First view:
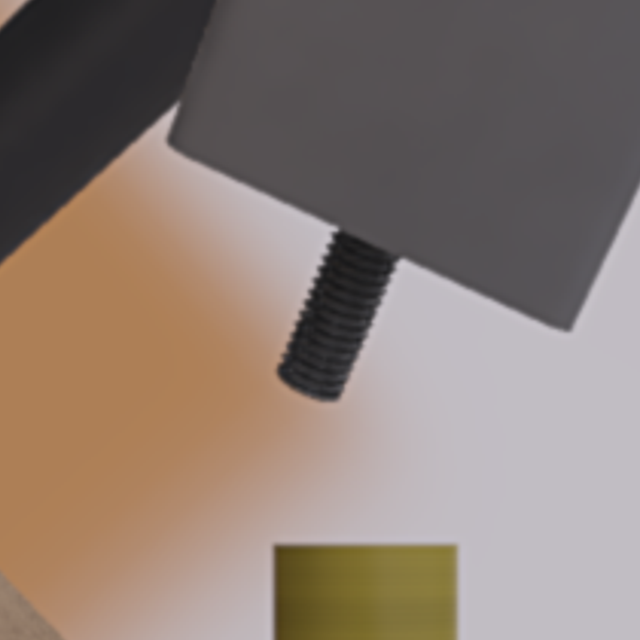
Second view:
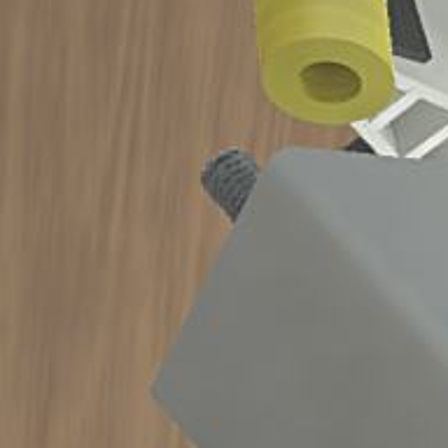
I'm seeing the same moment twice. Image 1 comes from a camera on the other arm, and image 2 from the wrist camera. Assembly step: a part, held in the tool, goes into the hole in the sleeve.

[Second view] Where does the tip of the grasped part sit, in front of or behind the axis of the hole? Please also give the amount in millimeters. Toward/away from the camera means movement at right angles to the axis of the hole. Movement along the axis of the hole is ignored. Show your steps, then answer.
The second view: tip at (223, 169), hole at (329, 83)
The first view: tip at (307, 385), hole at (365, 544)
Let g be the gap along the axis, d the offset away from the second view's camera, and s the offset to the right in the second view
s ≈ -11.9 mm
In the second view it looks 8.3 mm out along the axis: 0.8 g + 0.6 d + 0.03 s = 8.3
In the first view it looks -4.8 mm across the axis (right is positive): -0.8 d + 0.6 s = -4.8
Solving: g = 13.0 mm, d = -2.9 mm
Final answer: in front, 2.9 mm

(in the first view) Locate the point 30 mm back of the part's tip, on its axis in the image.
(461, 19)

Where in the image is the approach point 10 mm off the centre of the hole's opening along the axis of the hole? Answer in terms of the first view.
(365, 411)

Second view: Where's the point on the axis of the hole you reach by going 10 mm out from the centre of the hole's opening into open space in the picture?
(338, 163)

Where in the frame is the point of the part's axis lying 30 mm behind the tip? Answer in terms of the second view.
(405, 375)

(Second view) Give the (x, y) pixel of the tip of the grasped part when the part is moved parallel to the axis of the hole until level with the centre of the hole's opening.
(213, 59)

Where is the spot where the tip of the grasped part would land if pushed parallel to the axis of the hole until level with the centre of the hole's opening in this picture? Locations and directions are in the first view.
(308, 545)

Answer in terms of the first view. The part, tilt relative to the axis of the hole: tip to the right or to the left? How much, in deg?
left, 23°

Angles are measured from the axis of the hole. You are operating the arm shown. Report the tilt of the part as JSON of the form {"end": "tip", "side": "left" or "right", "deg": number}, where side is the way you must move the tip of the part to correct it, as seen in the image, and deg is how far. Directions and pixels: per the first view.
{"end": "tip", "side": "right", "deg": 23}
